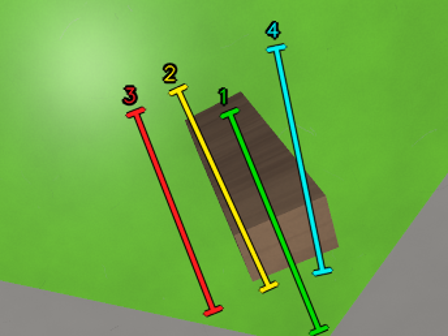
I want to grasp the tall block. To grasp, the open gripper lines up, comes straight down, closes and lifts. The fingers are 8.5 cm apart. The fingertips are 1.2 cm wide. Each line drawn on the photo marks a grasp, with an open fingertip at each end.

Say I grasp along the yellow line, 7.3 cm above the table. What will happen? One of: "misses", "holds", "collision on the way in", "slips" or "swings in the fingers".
holds
